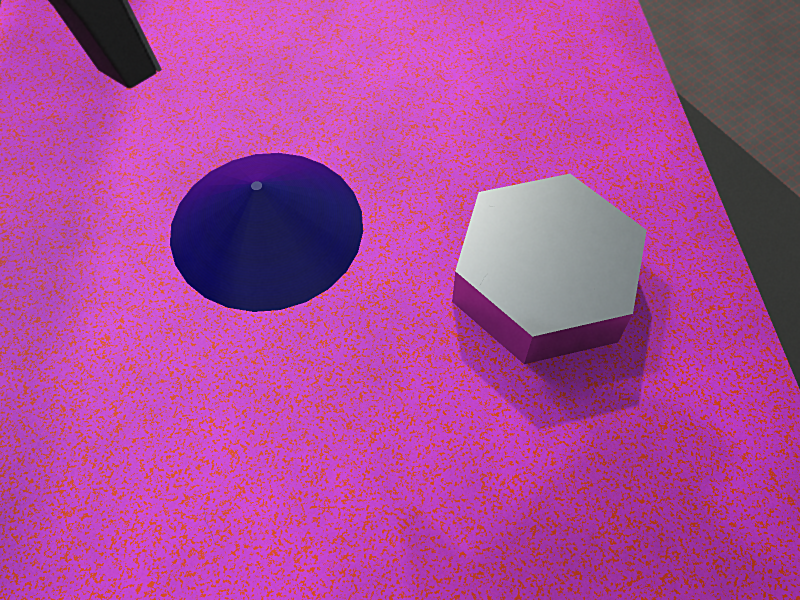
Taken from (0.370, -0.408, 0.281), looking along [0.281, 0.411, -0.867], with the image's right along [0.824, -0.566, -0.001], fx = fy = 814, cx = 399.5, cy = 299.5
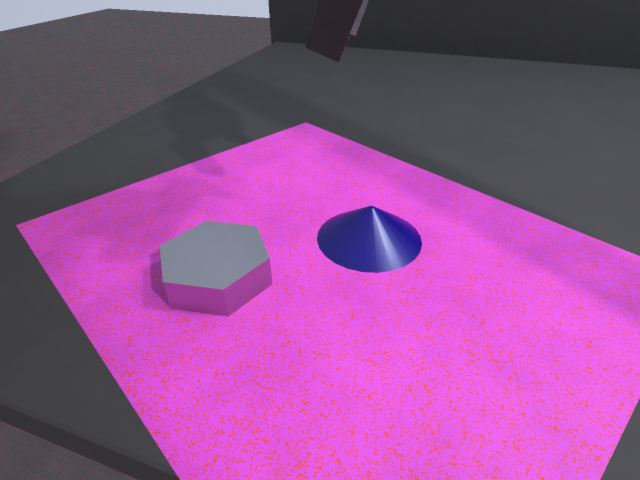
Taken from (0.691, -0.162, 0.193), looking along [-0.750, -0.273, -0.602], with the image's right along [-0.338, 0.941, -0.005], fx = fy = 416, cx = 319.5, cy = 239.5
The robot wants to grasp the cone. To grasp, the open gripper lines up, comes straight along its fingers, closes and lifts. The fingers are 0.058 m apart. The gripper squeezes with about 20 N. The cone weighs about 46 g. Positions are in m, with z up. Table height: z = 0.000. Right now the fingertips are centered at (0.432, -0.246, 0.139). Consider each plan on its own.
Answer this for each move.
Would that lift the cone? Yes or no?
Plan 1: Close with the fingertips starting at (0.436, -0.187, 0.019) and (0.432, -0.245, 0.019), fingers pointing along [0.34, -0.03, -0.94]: No
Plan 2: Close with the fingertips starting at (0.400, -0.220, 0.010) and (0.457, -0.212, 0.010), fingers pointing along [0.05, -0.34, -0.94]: No
